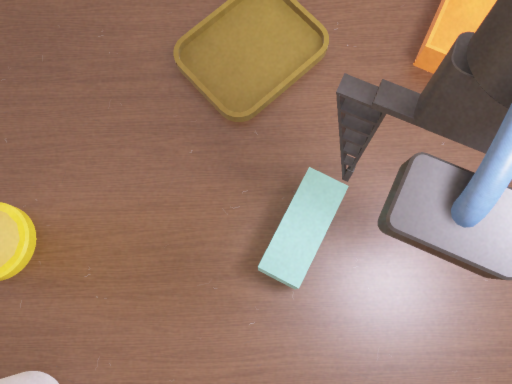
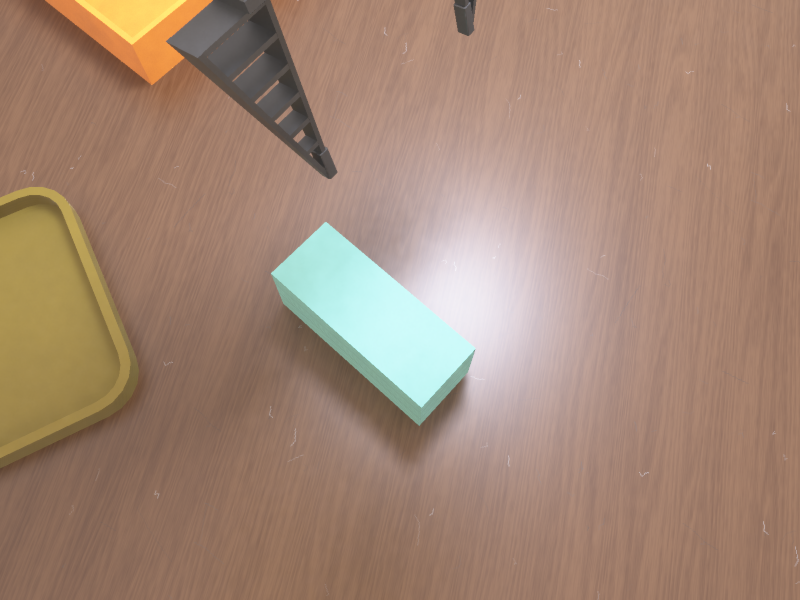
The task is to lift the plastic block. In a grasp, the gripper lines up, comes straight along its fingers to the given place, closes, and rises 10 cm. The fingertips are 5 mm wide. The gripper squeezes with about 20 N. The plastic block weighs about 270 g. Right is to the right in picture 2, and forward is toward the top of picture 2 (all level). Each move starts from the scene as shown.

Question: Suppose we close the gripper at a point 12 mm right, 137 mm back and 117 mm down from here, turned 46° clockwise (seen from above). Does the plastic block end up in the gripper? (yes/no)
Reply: no

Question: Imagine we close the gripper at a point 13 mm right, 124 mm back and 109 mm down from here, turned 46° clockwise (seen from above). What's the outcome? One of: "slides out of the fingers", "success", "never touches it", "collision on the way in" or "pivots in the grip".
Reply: slides out of the fingers

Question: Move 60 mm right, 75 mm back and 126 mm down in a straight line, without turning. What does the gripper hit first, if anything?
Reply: The plastic block

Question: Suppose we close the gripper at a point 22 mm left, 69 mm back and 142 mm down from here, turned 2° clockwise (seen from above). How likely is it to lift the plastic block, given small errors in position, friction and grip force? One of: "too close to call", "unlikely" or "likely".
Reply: likely

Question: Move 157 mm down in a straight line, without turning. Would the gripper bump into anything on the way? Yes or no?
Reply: Yes

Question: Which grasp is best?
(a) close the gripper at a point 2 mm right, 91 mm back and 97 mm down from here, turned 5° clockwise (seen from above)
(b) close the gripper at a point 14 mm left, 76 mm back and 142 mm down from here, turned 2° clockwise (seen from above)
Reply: (b)

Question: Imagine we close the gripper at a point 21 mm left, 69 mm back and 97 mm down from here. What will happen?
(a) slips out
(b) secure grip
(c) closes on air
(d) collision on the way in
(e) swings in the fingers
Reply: c

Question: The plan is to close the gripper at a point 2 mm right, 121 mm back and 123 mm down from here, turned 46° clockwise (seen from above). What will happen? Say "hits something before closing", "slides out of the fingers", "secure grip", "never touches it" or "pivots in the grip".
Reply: slides out of the fingers

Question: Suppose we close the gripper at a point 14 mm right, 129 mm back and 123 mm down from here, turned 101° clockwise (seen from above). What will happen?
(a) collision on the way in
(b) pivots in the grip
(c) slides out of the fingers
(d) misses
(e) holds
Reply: a

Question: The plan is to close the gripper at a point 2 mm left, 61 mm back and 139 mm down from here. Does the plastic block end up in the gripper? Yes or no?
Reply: Yes

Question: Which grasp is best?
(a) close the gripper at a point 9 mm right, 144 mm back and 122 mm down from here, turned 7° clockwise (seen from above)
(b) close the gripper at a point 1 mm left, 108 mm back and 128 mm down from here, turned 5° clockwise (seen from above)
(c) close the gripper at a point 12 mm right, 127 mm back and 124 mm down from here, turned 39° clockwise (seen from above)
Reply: (b)

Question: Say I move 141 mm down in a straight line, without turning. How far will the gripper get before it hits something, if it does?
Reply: About 102 mm
